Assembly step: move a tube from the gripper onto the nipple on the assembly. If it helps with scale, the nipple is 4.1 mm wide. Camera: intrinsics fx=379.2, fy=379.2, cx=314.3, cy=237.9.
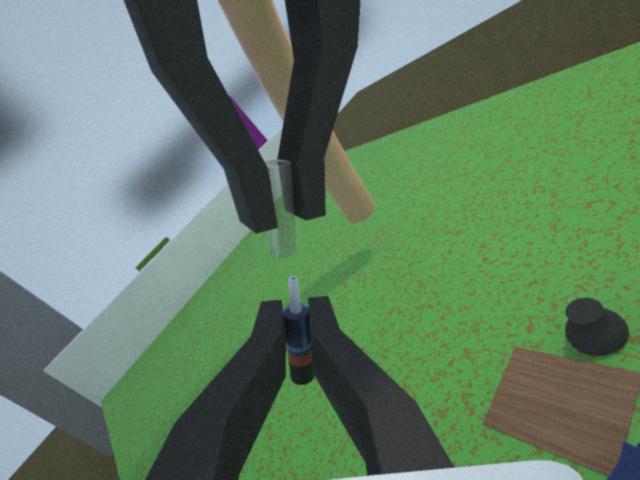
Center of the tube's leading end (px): [283, 251]
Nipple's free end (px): [293, 278]
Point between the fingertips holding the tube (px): [281, 218]
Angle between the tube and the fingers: 8°
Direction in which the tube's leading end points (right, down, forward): [0.03, 0.90, 0.44]
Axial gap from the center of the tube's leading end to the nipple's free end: 7.4 mm
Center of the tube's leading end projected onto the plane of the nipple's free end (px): [284, 269]
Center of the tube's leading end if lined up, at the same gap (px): [291, 260]

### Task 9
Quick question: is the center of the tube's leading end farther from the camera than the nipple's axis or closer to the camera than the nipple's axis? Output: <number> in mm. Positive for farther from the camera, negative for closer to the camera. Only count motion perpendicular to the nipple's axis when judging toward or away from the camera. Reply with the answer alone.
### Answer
+6.9

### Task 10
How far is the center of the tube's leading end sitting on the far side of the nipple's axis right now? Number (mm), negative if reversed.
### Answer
+6.9

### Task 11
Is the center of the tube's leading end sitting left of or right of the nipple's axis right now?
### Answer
Left

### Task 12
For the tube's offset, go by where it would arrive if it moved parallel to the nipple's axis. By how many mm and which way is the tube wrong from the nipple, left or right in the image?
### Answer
2.6 mm left

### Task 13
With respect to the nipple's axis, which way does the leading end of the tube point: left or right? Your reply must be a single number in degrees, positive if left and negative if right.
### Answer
+1
